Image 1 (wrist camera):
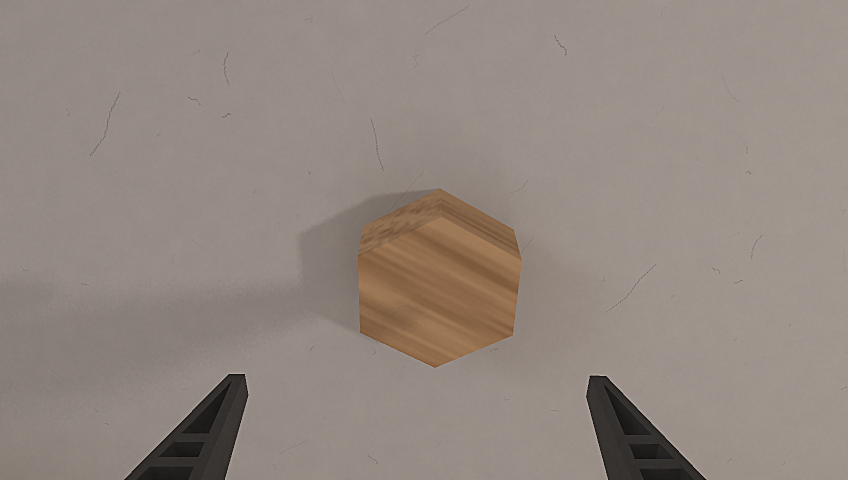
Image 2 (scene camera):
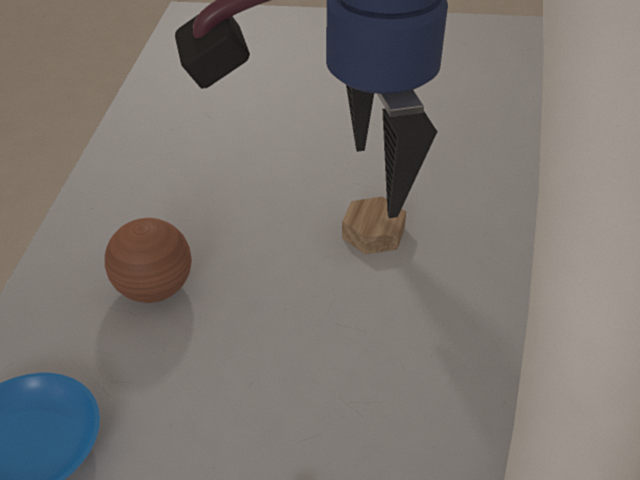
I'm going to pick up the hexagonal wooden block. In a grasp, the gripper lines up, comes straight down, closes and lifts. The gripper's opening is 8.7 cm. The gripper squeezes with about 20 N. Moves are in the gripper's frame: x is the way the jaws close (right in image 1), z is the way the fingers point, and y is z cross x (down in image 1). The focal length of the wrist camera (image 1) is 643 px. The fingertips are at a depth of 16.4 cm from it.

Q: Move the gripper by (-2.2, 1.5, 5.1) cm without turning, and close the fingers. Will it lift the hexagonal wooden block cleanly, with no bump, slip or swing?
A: No
